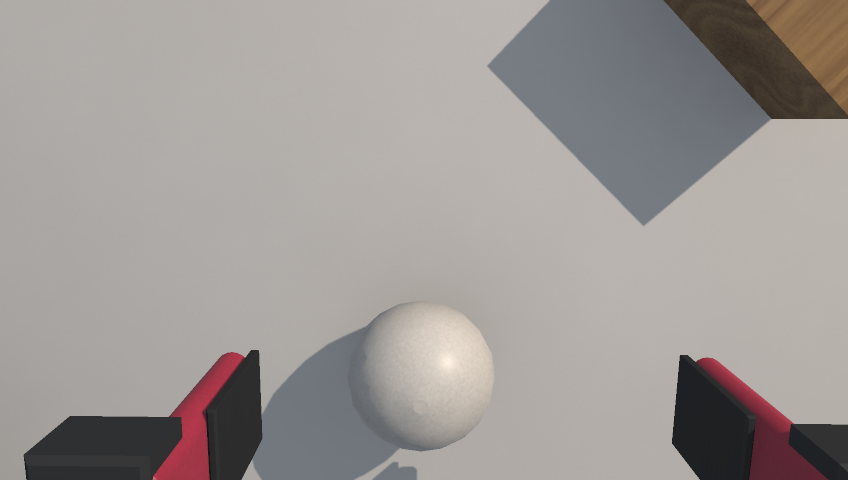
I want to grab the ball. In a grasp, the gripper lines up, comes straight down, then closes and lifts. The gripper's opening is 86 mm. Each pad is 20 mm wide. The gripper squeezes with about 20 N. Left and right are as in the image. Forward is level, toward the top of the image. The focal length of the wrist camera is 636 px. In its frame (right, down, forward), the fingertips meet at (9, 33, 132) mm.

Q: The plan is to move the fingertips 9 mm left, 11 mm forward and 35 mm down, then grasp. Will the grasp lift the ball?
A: No
